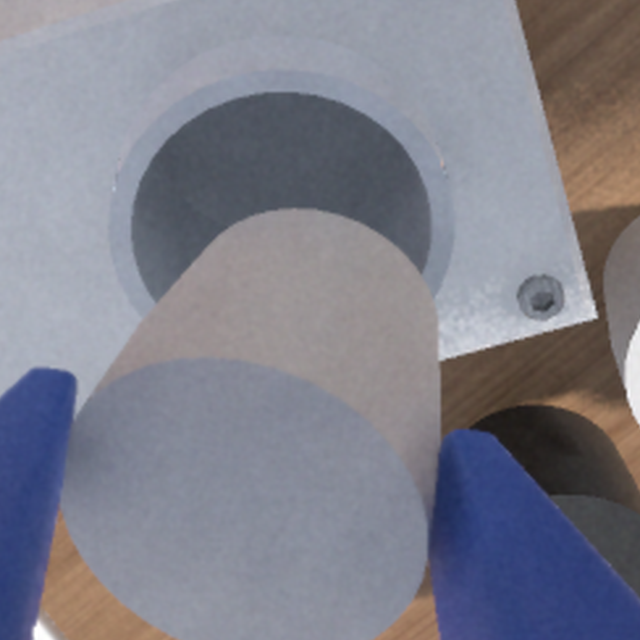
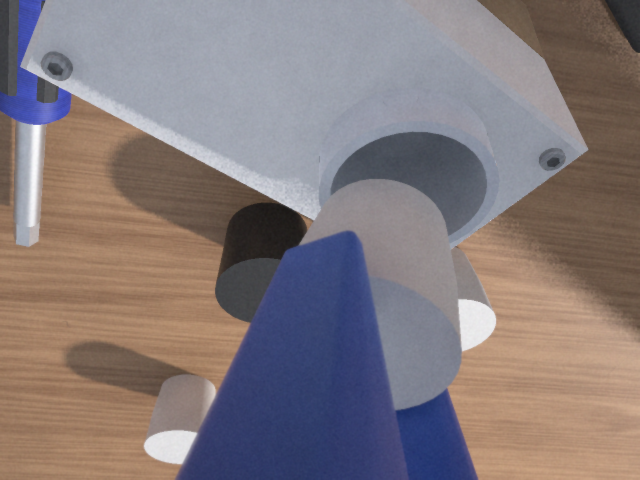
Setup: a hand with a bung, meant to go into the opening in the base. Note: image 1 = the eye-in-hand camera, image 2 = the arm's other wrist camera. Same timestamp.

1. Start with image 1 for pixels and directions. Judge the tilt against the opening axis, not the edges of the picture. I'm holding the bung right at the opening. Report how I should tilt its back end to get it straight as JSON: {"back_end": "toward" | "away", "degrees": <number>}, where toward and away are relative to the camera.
{"back_end": "toward", "degrees": 3}

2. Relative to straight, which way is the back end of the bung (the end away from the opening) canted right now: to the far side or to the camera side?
Far side

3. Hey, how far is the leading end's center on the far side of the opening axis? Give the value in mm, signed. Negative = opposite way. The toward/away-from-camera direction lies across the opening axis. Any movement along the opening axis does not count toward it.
8.4

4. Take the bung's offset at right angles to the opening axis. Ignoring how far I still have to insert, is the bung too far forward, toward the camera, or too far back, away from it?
It's too far back.

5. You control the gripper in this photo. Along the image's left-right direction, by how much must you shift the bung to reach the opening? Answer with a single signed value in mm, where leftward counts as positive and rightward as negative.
+2.5 mm

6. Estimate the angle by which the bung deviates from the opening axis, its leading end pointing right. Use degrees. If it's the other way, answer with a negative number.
14

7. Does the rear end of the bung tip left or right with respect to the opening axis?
Left

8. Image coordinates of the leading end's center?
(310, 322)

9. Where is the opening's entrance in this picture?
(280, 233)

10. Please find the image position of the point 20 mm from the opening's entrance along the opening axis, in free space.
(284, 332)

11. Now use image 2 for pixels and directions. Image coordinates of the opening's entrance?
(407, 195)

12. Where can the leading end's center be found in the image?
(381, 234)

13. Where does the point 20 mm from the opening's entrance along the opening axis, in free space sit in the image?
(418, 274)

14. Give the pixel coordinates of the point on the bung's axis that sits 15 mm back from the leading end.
(371, 284)

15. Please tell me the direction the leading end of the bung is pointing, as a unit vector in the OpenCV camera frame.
[0.18, -0.62, 0.77]

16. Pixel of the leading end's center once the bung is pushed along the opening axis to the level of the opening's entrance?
(379, 220)

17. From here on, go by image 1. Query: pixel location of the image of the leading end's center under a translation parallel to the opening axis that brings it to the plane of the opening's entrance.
(309, 304)
